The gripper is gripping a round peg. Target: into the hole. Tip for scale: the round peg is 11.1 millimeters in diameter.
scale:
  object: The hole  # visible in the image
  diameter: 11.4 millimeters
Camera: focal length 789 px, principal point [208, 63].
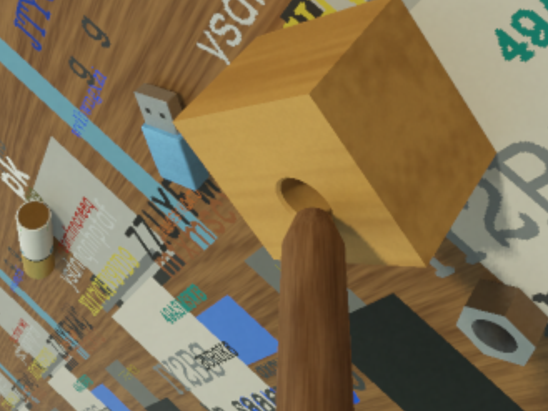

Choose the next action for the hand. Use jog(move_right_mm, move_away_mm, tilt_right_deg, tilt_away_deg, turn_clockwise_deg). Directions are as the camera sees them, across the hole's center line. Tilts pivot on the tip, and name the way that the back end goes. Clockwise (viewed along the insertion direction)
jog(-3.3, 0.4, -24, 24, 0)
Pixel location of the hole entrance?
[304, 203]
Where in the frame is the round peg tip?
[312, 221]
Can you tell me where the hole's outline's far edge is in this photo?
[295, 215]
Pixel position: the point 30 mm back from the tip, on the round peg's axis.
[314, 360]
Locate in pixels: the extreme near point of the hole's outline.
[313, 190]
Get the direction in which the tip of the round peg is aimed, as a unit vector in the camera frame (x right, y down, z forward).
[0.11, -0.53, 0.84]
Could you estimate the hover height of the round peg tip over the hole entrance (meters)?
0.0021 m
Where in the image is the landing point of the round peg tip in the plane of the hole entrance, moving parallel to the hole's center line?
[318, 213]
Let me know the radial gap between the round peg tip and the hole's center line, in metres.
0.0033 m
